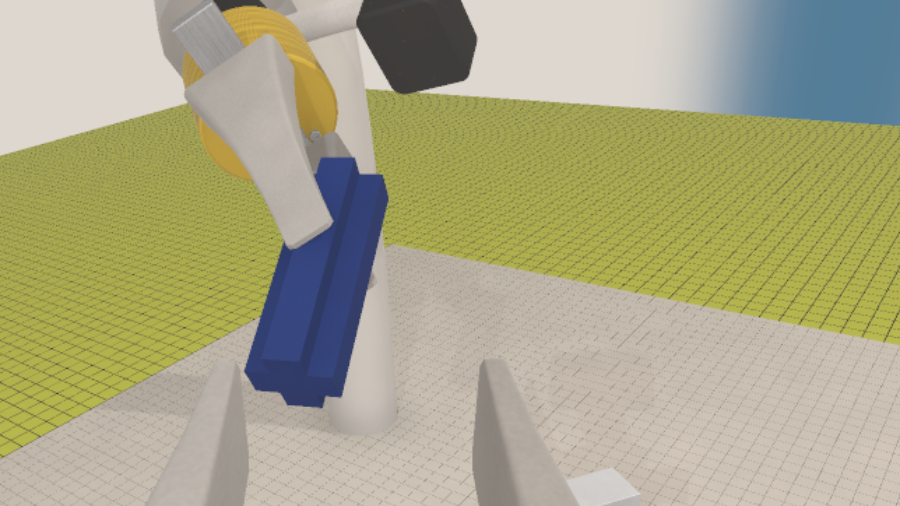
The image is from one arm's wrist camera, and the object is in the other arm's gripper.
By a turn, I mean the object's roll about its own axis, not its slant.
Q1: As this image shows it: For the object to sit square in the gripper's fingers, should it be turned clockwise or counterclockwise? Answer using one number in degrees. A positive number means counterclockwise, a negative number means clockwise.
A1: 15.2

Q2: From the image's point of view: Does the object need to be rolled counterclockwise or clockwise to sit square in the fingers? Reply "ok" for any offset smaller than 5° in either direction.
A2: counterclockwise

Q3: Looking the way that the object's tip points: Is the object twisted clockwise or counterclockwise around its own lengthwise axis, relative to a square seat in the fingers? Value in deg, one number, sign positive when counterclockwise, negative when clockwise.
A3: 15.2
